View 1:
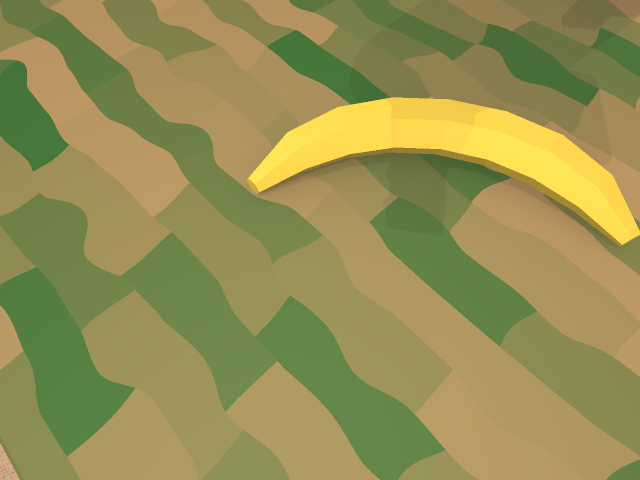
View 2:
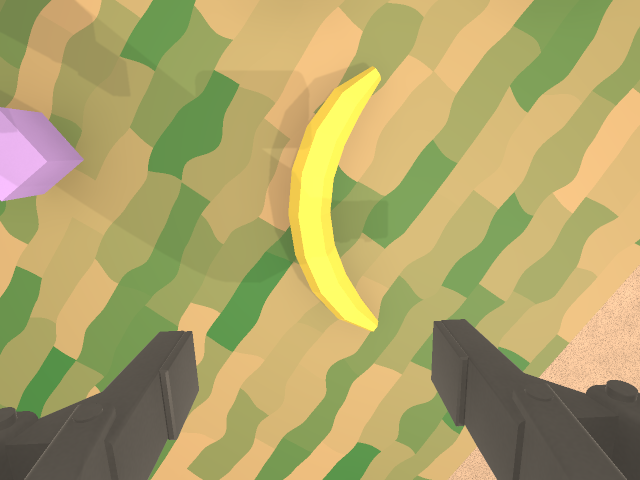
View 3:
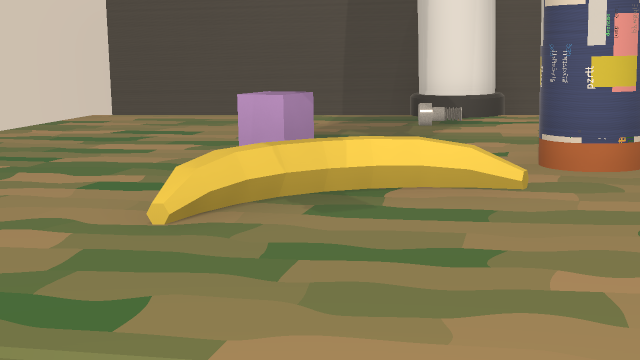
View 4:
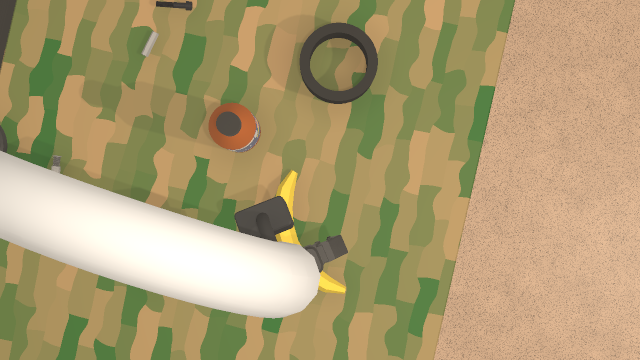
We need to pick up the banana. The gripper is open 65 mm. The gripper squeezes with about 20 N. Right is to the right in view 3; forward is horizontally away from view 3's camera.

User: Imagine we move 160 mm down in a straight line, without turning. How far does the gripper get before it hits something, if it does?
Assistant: All the way
